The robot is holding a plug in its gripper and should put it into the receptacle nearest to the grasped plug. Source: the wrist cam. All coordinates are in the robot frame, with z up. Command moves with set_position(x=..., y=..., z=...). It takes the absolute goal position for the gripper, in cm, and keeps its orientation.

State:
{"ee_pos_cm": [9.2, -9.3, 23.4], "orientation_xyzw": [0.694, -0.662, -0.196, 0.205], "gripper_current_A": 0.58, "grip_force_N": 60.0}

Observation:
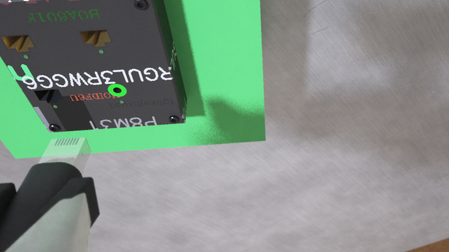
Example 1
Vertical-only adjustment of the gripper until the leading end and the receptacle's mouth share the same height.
set_position(x=9.2, y=-9.3, z=16.9)
